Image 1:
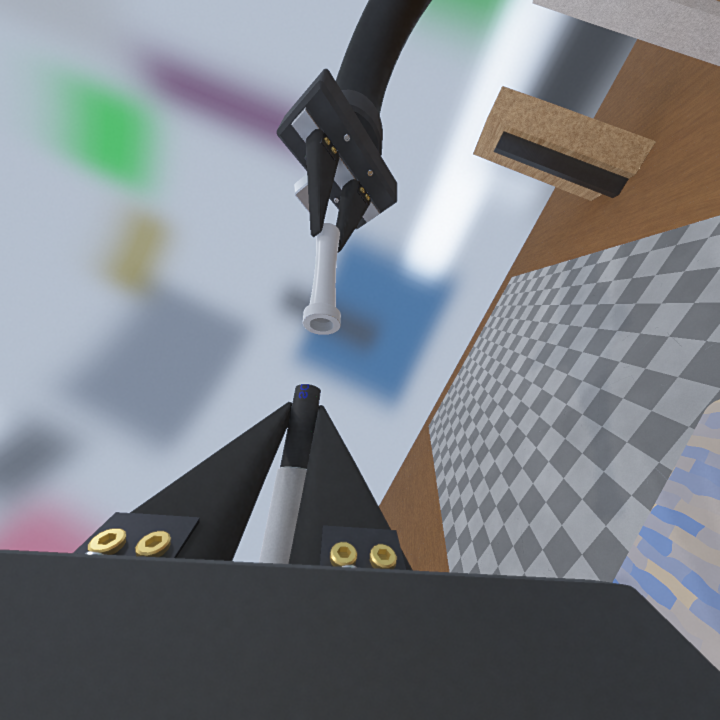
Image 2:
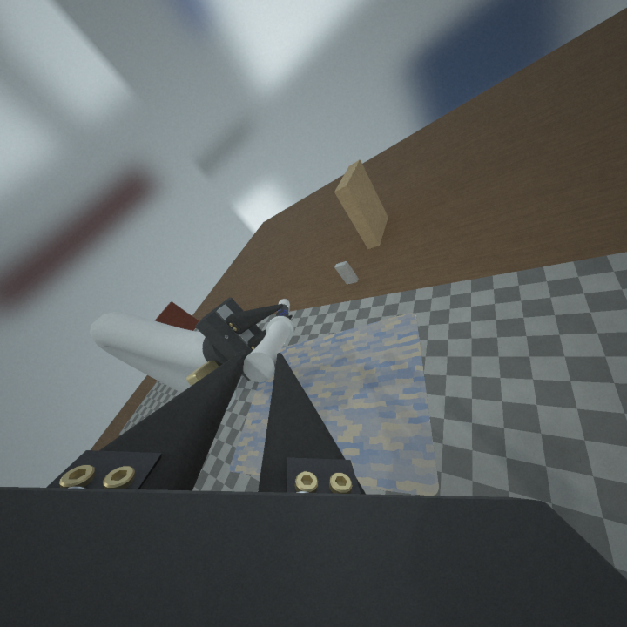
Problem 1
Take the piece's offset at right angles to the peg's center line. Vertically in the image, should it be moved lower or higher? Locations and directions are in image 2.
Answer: Higher
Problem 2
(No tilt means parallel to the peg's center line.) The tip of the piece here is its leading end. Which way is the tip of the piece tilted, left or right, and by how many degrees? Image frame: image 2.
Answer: Right, 7 degrees
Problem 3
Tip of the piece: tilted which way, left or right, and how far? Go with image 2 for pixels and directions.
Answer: 7° to the right
